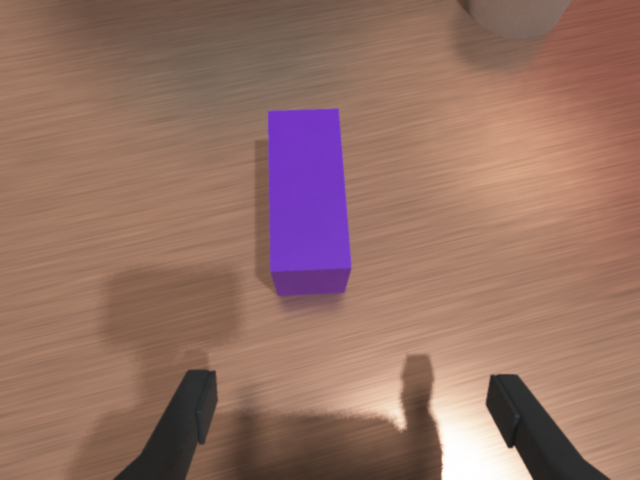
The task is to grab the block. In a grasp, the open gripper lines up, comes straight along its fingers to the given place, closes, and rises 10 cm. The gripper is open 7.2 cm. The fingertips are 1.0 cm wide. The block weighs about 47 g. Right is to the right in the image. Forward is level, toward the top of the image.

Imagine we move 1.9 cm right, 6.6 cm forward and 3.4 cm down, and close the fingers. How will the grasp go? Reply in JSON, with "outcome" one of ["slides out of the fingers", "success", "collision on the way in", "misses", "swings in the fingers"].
{"outcome": "collision on the way in"}

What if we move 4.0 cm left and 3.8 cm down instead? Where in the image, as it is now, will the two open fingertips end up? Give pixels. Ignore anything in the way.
(121, 390) and (330, 393)
